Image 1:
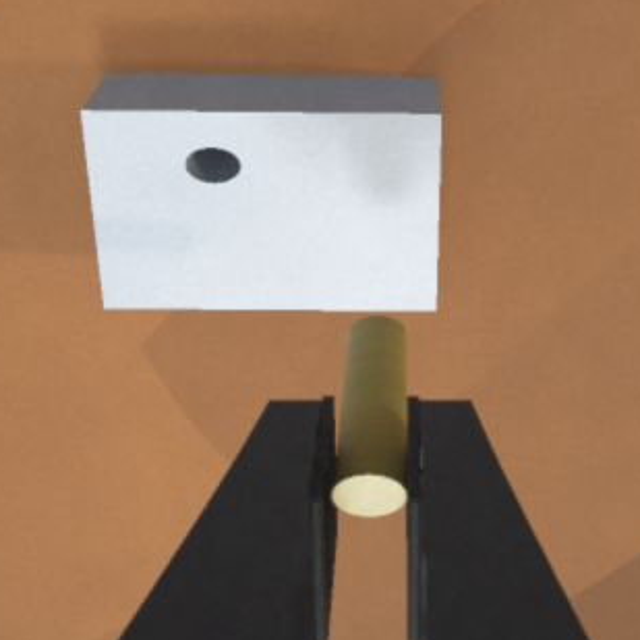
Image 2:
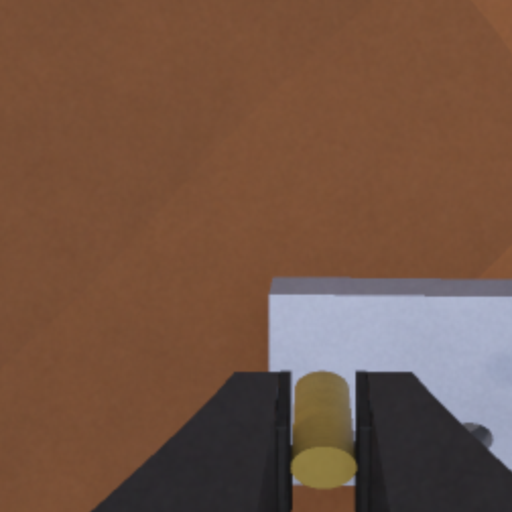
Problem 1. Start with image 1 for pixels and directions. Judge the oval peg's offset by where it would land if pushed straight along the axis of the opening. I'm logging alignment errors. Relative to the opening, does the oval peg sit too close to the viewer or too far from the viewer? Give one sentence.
It sits too far from the viewer.

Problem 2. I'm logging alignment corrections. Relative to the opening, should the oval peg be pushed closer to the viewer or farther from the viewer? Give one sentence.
It should be pushed closer to the viewer.

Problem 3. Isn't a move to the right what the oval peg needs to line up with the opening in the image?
No

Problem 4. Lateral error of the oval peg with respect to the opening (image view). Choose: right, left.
Right
